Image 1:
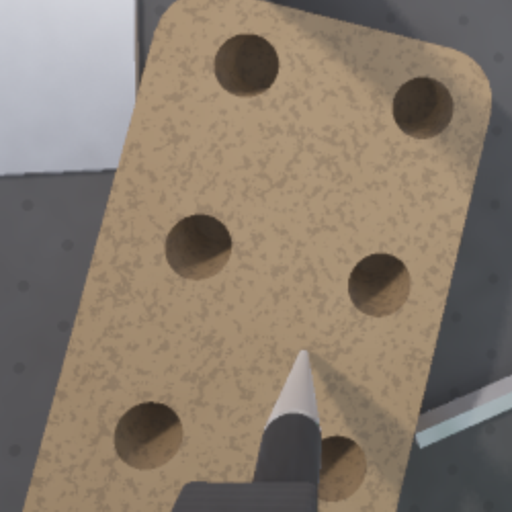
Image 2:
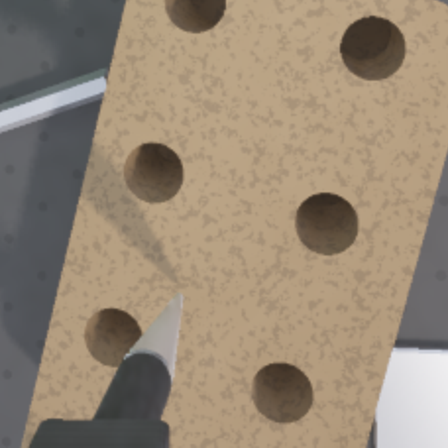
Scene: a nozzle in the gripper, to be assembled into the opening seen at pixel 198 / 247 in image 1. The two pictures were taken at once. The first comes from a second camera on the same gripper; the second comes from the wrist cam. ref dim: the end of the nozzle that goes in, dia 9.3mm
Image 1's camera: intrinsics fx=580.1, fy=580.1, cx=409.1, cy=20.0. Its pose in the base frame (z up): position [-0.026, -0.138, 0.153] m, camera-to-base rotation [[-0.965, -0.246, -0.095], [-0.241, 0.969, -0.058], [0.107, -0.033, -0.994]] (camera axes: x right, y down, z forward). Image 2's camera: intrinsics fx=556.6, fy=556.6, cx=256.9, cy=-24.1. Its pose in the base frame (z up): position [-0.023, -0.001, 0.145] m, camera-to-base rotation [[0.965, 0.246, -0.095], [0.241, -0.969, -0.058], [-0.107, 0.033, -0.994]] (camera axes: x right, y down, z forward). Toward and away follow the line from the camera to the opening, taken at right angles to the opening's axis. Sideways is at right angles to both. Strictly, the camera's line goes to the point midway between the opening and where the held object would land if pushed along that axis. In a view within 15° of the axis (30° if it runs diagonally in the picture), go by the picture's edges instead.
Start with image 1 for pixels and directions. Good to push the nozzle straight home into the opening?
Not yet. Move the nozzle 27.0 mm to the left and 12.3 mm nearer to the camera. Then push it straight in.
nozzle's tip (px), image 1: (303, 354)
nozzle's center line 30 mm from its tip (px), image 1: (287, 472)
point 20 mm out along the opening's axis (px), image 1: (167, 289)
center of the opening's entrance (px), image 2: (282, 392)
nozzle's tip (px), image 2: (178, 297)
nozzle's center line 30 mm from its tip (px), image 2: (131, 409)
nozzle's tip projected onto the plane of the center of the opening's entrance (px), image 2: (182, 288)
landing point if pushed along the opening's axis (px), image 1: (304, 346)
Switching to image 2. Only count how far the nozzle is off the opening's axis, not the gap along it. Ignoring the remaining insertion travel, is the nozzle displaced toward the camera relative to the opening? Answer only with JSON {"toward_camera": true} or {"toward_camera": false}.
{"toward_camera": true}
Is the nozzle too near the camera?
Yes
